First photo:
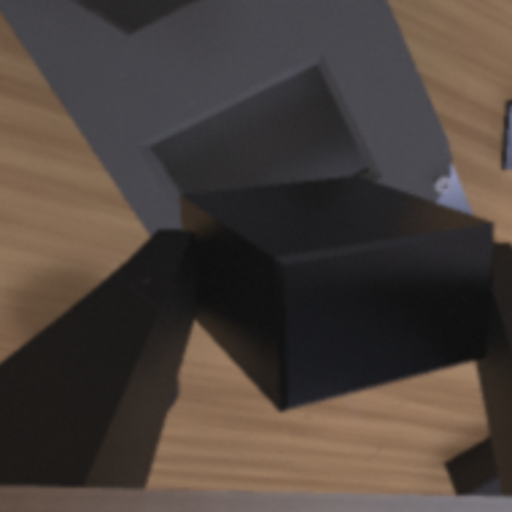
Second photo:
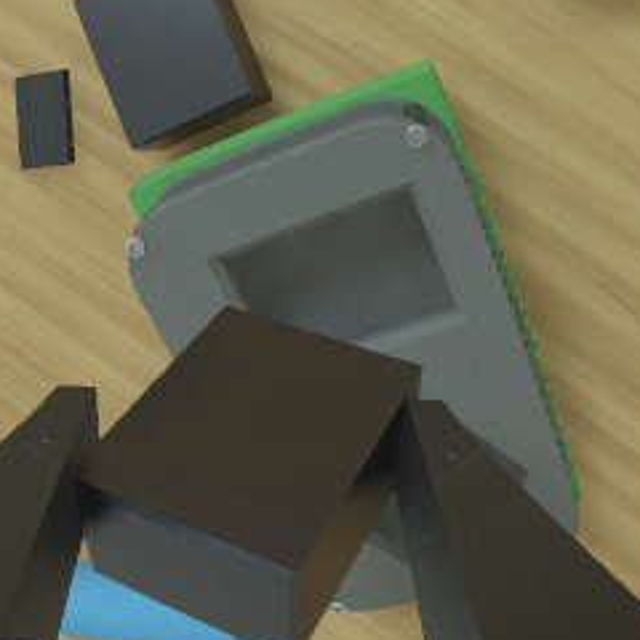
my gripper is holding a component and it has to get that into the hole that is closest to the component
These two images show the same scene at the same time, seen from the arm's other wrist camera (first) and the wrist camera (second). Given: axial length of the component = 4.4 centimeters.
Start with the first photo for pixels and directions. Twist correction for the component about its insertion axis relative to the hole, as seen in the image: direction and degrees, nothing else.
counterclockwise 27°
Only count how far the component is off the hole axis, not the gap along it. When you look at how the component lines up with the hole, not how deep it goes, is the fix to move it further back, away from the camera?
No
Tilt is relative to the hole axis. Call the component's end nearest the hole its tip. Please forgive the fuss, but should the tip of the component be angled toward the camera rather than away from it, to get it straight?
Yes
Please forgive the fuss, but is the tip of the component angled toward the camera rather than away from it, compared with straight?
No
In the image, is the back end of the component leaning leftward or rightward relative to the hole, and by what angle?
Rightward, 21°
